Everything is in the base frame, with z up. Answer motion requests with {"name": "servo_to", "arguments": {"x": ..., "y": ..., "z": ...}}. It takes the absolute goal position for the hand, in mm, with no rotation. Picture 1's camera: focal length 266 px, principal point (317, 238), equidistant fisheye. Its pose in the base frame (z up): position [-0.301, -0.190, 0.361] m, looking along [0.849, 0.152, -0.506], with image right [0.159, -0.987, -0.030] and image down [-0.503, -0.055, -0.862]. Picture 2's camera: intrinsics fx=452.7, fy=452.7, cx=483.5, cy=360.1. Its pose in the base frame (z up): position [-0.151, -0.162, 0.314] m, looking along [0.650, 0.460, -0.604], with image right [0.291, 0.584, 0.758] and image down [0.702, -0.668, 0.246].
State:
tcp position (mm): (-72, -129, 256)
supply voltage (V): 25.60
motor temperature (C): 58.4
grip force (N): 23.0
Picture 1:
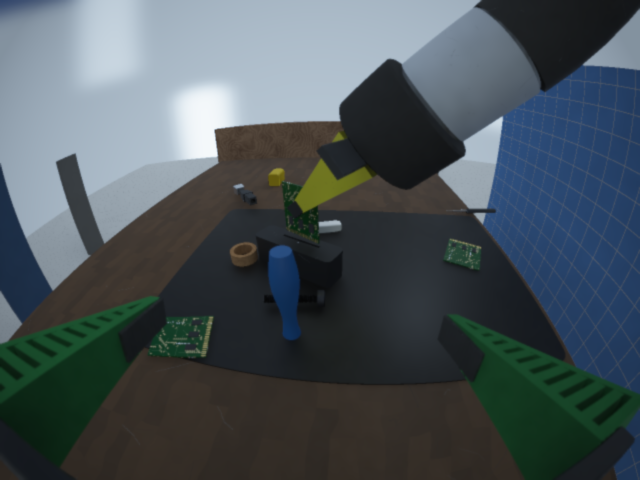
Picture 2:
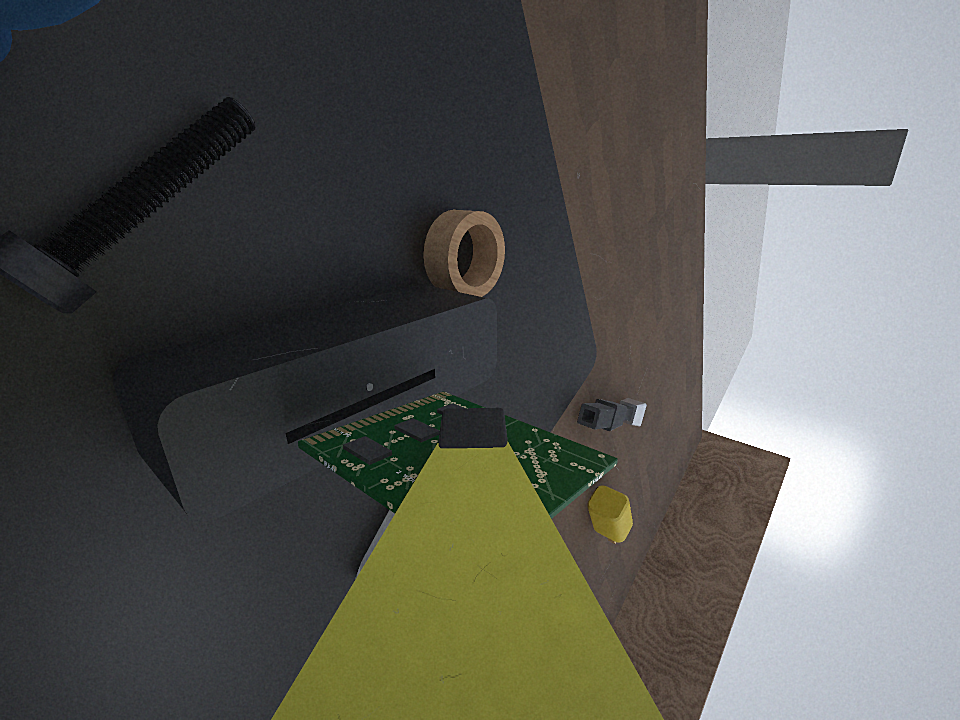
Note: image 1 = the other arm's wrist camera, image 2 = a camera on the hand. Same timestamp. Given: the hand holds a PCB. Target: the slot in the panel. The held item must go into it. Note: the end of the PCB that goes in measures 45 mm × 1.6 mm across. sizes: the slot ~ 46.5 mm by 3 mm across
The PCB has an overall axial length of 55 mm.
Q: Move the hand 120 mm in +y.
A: {"name": "servo_to", "arguments": {"x": -72, "y": -9, "z": 256}}
